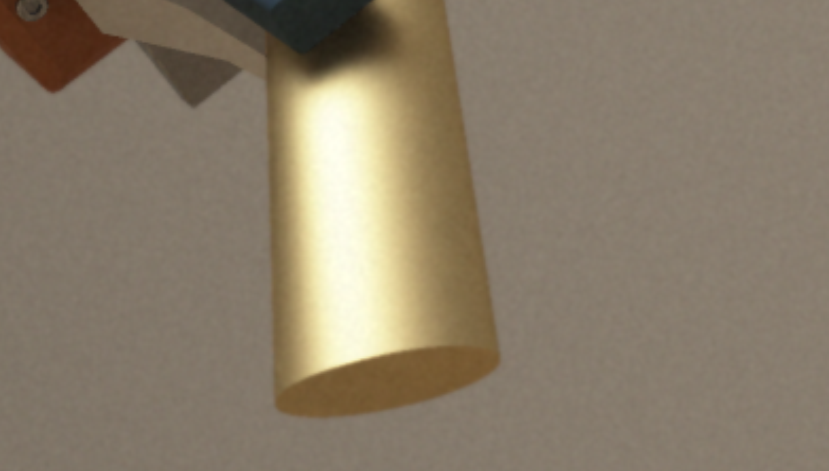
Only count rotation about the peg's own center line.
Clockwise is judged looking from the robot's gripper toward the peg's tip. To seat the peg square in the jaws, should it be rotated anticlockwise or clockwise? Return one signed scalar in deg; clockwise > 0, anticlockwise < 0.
16
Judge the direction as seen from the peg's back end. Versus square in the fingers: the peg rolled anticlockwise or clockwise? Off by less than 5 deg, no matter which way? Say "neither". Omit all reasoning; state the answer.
anticlockwise
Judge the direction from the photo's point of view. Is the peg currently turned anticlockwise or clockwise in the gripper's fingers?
clockwise
